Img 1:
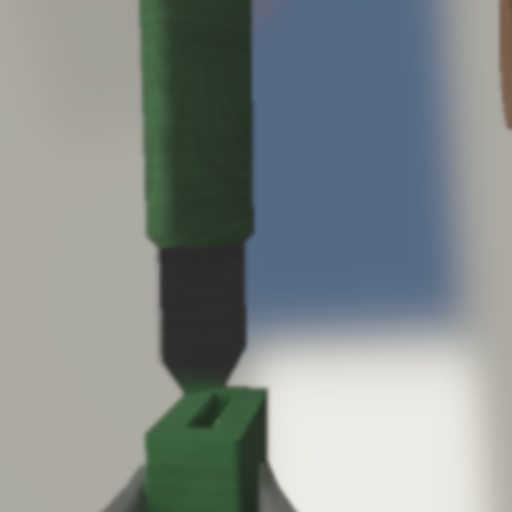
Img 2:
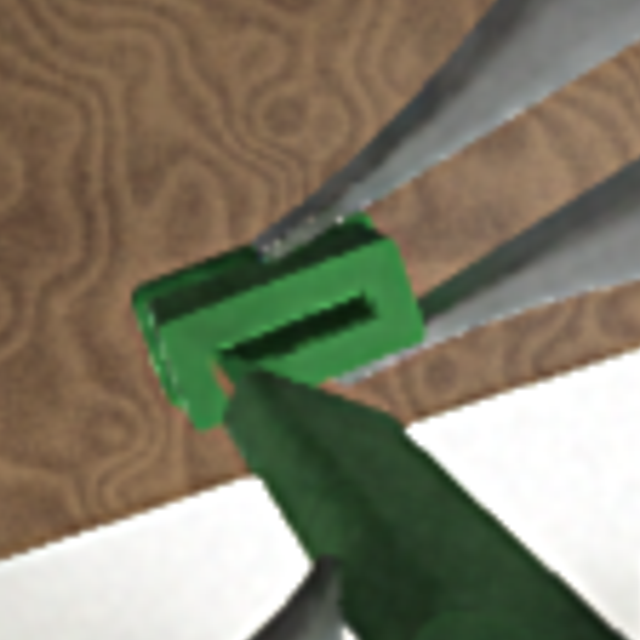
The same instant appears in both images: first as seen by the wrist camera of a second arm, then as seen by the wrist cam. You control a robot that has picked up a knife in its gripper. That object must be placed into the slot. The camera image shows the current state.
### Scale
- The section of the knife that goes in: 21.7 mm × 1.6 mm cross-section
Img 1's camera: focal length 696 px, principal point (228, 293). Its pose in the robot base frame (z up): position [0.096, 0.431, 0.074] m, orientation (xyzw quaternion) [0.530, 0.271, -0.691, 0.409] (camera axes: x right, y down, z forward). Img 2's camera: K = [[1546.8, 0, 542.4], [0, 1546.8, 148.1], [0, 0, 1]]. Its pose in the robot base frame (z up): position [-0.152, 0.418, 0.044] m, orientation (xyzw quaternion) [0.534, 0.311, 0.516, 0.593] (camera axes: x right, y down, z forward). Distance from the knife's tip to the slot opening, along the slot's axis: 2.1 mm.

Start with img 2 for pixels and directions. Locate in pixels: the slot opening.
(297, 333)
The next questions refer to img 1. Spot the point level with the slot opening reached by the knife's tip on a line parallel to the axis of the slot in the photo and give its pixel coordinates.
(204, 400)
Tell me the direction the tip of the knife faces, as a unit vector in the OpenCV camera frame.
[0.02, 0.99, 0.11]
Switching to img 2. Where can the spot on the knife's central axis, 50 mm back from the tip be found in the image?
(345, 463)
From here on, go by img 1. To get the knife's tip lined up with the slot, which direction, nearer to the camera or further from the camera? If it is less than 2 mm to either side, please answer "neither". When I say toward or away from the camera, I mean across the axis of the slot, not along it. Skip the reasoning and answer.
nearer
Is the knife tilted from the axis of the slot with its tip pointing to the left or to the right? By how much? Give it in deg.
0°
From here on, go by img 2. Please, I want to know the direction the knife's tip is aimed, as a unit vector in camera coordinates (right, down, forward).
[-0.35, -0.09, 0.93]
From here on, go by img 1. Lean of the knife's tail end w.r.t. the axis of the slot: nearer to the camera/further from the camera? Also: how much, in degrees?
0°
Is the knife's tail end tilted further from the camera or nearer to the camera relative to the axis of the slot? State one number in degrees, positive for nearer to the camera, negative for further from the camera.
0
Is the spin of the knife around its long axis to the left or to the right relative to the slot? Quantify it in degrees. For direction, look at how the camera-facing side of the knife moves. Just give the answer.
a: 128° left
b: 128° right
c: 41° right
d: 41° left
d
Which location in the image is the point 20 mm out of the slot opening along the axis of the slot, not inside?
(211, 310)
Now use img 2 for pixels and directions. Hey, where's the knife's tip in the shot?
(268, 371)
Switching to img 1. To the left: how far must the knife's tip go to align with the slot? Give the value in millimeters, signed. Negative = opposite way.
-2
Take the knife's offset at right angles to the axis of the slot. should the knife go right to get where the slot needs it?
yes
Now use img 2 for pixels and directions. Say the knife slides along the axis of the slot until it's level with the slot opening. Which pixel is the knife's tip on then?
(265, 367)
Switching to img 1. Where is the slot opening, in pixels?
(213, 408)
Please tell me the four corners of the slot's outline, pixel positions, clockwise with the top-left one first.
(217, 393), (233, 394), (209, 427), (189, 426)
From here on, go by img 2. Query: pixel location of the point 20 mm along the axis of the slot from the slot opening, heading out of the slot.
(325, 361)
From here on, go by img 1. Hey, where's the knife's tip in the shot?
(204, 390)
